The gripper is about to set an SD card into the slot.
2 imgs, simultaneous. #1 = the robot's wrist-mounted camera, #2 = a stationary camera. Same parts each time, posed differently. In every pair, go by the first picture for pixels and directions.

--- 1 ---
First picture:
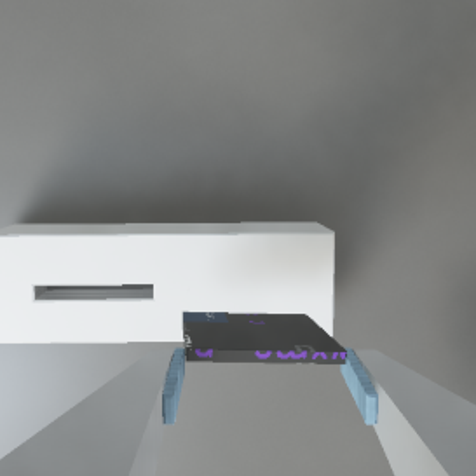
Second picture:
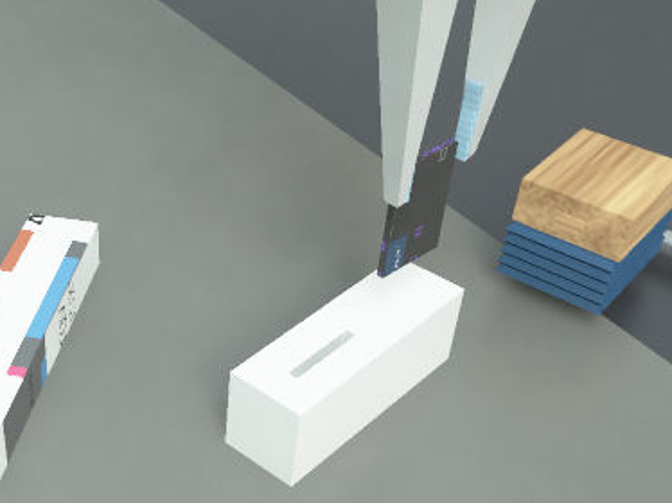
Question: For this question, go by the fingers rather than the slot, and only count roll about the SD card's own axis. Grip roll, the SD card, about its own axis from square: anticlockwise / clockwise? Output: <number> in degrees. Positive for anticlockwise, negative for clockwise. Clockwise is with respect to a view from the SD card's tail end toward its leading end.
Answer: -2
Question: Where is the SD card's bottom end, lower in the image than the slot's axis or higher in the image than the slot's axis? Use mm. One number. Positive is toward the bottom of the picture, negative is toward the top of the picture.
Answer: 2
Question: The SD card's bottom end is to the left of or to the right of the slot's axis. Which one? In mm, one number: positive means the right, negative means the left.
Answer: 31
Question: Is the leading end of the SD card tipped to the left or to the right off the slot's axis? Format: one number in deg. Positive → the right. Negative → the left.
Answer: -3

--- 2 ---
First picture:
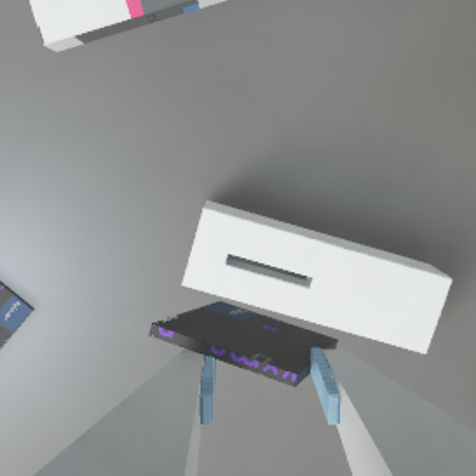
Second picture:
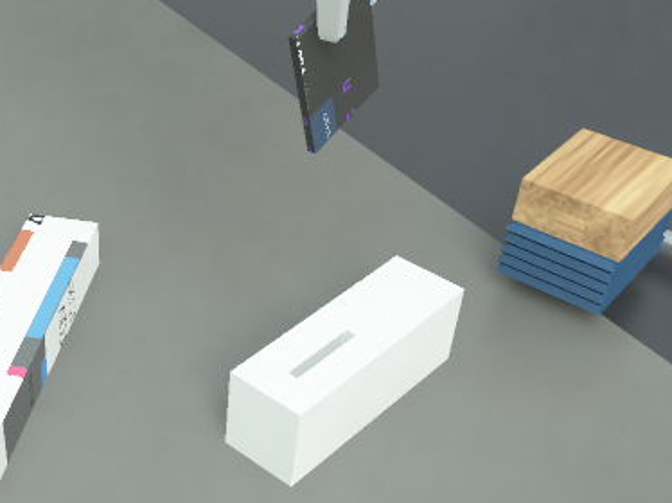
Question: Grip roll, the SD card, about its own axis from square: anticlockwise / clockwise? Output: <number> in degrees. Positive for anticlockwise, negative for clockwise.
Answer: -16
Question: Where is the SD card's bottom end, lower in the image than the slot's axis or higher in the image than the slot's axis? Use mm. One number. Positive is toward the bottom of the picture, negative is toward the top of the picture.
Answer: -2
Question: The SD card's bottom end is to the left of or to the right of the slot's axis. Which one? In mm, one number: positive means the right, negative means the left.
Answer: -2
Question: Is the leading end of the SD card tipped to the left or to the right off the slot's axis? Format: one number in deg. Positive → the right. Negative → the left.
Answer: 18

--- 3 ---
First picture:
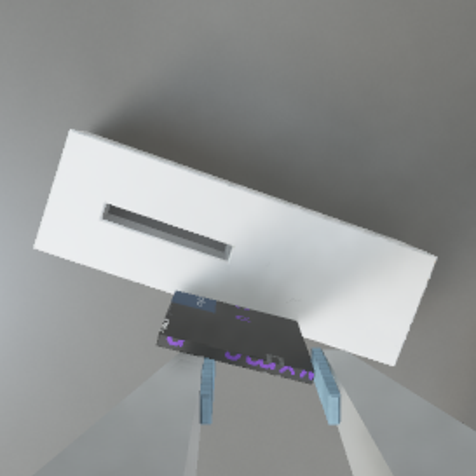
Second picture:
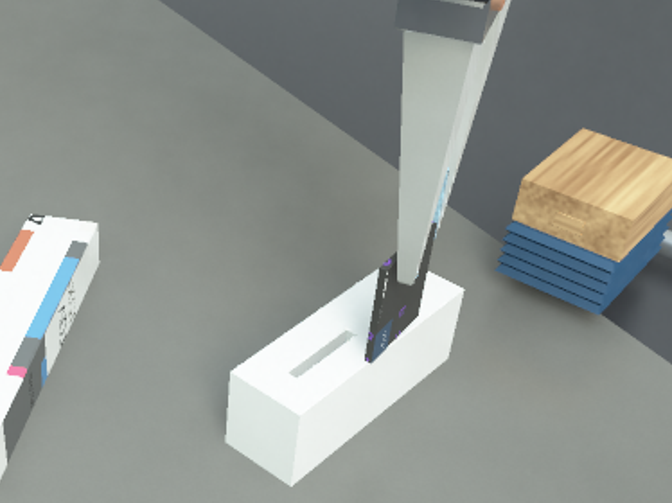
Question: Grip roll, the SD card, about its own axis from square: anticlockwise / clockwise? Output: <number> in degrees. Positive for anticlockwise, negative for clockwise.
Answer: -15
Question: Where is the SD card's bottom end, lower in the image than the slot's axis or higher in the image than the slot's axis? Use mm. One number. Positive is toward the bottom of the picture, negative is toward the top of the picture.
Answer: 15
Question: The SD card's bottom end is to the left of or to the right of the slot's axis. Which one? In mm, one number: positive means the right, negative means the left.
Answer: 13
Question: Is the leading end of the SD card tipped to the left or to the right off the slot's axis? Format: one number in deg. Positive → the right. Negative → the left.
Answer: 4

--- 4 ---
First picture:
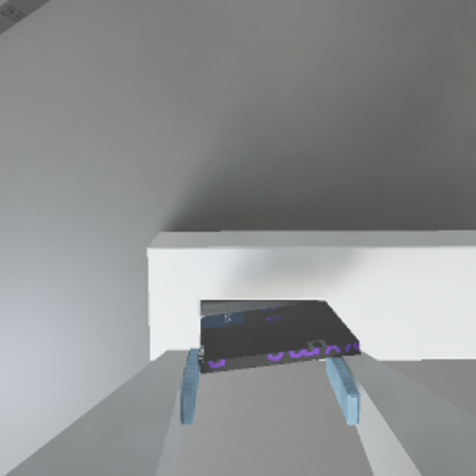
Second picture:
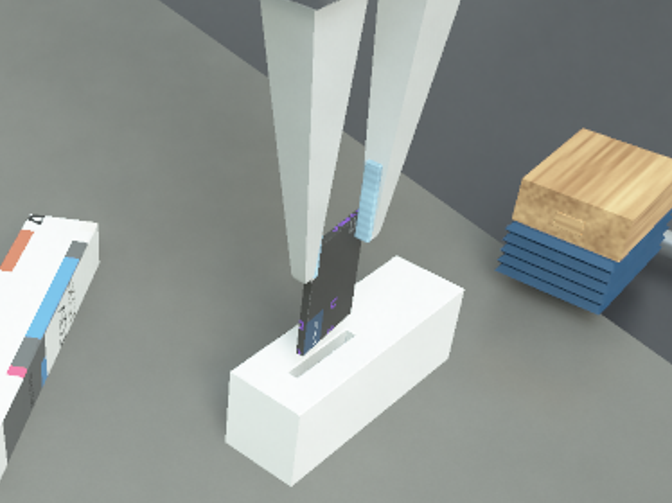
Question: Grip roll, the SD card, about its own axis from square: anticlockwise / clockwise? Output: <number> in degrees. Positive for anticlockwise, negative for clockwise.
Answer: 7
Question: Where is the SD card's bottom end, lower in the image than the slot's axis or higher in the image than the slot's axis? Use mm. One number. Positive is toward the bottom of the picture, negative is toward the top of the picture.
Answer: 0
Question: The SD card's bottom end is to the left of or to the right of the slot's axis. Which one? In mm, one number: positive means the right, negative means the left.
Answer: 0
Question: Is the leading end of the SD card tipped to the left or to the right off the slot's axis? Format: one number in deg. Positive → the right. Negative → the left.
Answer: -2
